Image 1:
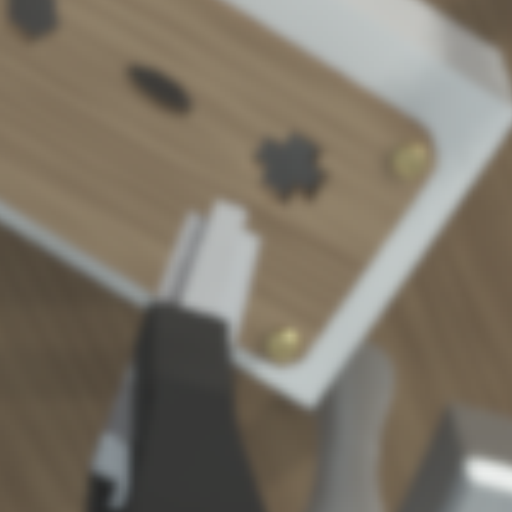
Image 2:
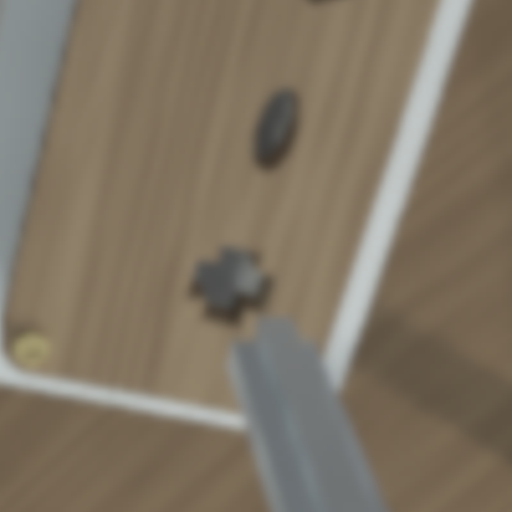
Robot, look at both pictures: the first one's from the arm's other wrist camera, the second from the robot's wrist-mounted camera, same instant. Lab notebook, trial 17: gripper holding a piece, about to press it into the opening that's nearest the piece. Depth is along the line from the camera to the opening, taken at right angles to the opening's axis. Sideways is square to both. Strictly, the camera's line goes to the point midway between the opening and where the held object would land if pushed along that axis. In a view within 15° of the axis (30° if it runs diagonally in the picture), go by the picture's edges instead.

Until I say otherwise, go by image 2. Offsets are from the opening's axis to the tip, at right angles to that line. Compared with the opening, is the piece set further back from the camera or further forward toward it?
Further forward

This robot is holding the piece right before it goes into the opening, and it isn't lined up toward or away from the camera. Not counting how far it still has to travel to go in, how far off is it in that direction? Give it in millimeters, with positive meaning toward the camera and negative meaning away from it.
+7.7 mm

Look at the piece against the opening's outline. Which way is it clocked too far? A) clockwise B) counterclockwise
B

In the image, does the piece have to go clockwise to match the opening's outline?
Yes.

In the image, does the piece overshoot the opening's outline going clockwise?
No.
